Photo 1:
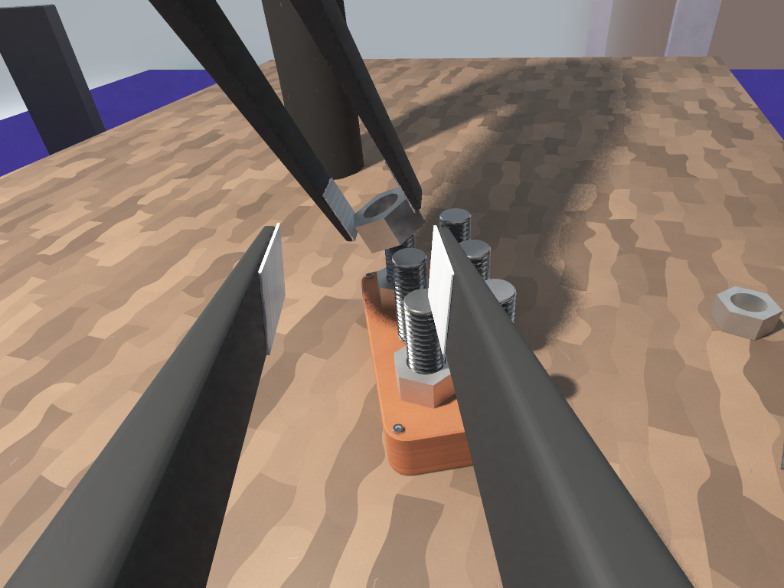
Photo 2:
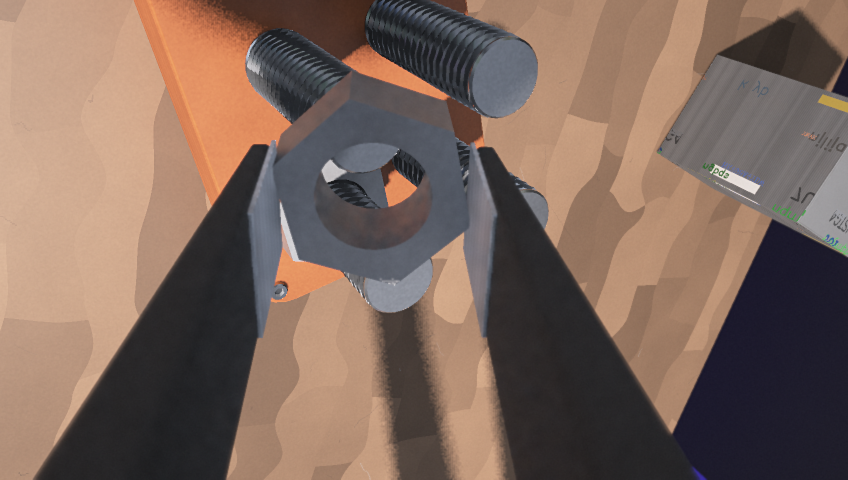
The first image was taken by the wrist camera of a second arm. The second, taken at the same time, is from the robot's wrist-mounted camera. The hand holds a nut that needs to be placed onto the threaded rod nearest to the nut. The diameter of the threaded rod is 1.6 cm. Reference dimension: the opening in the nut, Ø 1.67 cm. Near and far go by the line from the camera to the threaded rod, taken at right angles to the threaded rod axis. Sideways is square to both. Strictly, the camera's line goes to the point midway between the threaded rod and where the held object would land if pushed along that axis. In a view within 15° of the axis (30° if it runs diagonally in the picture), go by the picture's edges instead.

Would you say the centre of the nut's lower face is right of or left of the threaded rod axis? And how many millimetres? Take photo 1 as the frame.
5 mm left
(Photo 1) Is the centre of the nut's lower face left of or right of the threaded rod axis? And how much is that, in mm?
5 mm left
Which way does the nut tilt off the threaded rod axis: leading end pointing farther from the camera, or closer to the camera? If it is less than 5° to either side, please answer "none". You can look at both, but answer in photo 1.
none
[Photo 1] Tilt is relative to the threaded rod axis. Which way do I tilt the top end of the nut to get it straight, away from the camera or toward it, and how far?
Toward the camera, 3 degrees
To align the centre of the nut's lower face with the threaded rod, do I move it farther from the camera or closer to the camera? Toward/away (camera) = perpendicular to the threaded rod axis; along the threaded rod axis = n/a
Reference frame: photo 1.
Closer
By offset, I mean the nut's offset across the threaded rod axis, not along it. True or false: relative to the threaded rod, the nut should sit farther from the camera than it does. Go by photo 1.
False
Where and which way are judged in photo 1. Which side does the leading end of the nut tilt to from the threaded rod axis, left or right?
Right
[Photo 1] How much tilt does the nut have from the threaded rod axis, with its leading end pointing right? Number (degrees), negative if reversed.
25
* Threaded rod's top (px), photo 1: [409, 256]
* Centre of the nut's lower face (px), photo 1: [396, 231]
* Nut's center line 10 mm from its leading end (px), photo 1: [384, 212]
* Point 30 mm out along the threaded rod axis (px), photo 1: [405, 193]
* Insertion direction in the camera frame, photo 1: [0.07, 0.81, 0.58]
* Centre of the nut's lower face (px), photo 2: [373, 161]
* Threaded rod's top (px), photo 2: [367, 133]
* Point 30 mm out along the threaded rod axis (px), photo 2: [457, 203]
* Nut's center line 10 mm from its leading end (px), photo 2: [373, 187]
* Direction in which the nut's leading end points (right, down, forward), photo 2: [-0.06, -0.48, 0.88]
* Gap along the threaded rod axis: 12 mm
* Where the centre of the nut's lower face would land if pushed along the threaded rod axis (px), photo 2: [342, 134]
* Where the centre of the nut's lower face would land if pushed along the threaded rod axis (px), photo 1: [398, 256]
